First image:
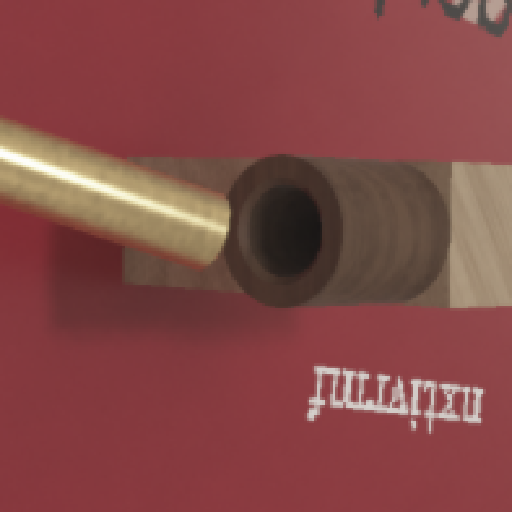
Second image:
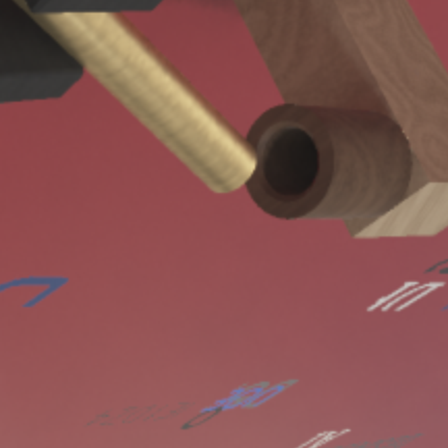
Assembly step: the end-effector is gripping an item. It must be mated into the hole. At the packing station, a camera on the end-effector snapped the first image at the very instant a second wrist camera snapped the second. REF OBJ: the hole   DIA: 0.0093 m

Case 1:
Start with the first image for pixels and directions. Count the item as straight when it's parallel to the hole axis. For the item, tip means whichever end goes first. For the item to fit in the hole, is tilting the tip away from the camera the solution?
Yes
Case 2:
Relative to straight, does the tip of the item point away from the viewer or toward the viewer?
toward
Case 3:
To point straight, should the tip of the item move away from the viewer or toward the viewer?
away
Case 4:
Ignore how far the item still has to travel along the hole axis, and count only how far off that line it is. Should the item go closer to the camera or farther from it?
Farther
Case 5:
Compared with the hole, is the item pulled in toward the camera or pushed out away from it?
Pulled in
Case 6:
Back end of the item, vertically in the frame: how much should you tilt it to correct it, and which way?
17°, down
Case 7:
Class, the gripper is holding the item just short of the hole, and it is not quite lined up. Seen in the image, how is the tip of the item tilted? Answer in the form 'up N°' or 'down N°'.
down 17°
